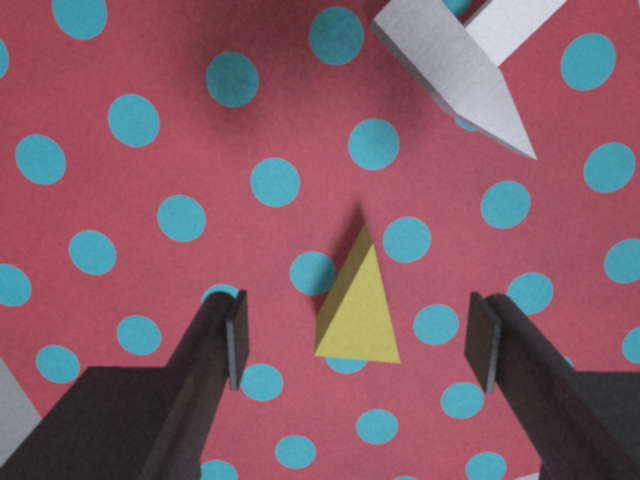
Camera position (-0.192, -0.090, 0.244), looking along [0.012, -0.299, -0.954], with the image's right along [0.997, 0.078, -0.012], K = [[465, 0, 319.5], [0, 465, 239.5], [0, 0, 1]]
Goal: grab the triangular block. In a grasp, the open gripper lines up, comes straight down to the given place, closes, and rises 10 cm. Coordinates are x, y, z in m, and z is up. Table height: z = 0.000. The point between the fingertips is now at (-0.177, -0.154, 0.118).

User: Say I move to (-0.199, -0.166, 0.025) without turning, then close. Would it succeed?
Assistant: No.

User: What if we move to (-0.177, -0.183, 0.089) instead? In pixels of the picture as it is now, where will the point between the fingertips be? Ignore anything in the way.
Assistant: (344, 354)

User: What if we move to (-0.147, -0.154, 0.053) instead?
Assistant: (416, 257)

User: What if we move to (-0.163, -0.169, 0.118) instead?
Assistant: (396, 368)

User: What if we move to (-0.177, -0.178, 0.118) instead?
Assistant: (349, 390)

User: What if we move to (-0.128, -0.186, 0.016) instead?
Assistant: (430, 292)

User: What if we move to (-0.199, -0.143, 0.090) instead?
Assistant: (291, 250)

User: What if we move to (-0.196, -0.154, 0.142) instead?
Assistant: (287, 361)
